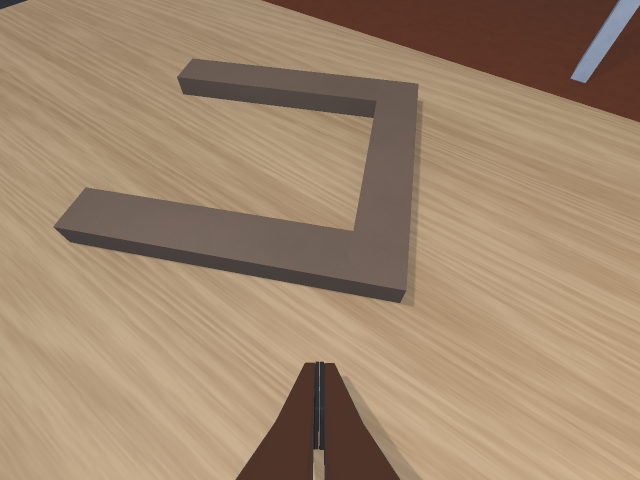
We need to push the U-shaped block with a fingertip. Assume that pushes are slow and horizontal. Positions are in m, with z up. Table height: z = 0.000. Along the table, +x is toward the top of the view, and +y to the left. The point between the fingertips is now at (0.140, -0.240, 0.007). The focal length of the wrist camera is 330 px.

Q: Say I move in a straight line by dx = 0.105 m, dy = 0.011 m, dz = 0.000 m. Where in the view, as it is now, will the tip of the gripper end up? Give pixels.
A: (299, 175)

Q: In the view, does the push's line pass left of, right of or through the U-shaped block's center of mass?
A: Through it

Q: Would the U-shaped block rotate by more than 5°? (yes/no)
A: no

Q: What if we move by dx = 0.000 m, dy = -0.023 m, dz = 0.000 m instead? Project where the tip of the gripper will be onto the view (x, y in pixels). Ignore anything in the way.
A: (382, 378)
